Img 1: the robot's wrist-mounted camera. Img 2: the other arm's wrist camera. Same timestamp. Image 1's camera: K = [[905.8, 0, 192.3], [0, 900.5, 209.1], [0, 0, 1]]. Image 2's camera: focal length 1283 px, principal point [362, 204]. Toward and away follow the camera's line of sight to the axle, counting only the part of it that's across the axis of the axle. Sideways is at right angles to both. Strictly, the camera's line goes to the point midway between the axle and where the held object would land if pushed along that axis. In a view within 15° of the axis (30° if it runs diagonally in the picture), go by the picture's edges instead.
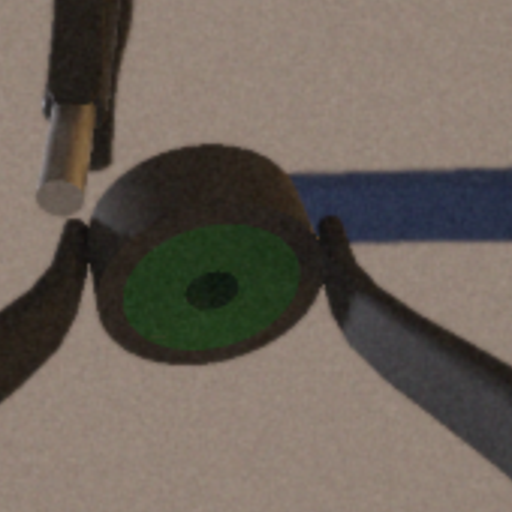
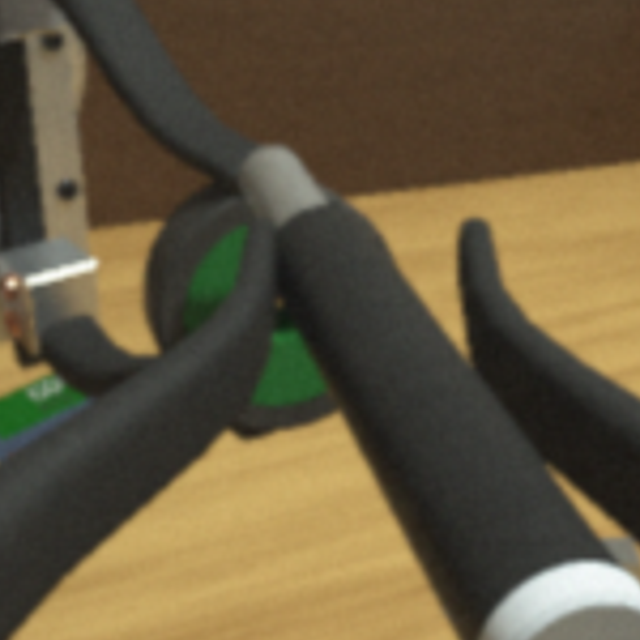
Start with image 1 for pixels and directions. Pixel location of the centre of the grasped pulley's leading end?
[194, 227]
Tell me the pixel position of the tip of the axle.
[59, 198]
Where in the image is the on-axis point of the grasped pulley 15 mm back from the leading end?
[211, 289]
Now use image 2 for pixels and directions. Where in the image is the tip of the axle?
[270, 176]
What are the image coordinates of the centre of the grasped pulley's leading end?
[283, 312]
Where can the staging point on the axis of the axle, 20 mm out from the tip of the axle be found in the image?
[241, 129]
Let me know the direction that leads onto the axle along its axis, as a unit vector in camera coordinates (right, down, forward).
[0.28, 0.37, -0.89]
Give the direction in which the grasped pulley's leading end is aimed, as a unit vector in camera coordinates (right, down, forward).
[0.28, 0.19, -0.94]
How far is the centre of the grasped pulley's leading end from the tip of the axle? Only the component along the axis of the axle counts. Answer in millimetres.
5 mm
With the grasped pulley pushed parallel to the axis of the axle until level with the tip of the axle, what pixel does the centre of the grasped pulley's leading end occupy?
[291, 328]
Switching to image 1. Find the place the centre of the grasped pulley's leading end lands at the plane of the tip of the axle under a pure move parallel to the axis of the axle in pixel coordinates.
[194, 206]
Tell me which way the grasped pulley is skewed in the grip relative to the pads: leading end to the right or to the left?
Left
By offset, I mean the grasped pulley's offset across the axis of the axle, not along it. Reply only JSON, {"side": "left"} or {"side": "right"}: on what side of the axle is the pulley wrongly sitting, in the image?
{"side": "right"}
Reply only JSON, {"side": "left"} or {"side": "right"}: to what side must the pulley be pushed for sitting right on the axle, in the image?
{"side": "left"}
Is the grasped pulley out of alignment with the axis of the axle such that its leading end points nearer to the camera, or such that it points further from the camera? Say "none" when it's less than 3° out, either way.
none
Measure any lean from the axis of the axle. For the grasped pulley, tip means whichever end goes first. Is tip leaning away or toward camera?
away
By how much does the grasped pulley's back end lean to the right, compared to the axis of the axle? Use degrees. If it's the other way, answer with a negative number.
10.8
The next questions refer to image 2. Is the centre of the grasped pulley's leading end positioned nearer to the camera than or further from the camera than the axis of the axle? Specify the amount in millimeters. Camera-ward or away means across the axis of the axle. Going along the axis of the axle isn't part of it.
Further, 22 mm
